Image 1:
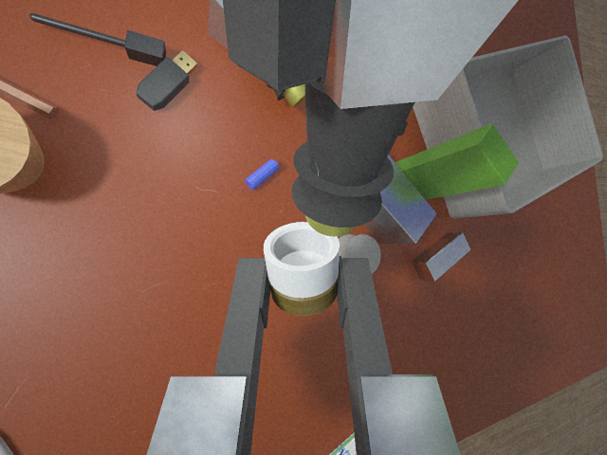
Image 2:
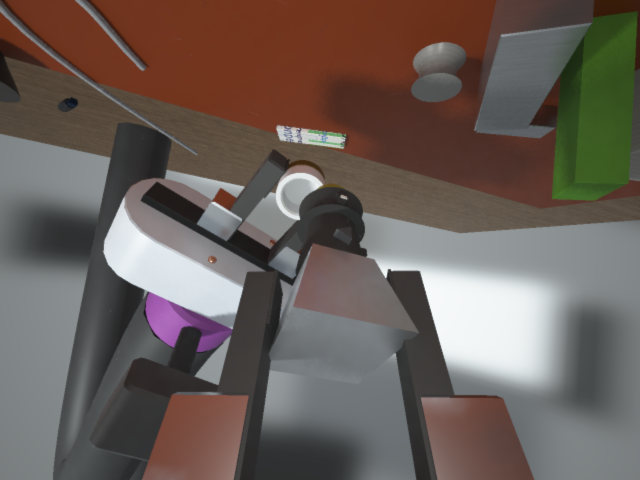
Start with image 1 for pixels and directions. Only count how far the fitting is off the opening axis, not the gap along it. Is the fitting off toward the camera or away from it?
away
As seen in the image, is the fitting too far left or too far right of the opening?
Too far right
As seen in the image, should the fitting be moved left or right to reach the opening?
Left
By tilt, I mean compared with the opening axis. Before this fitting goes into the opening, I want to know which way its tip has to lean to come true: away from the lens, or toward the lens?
Toward the lens
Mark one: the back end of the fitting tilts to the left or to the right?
right
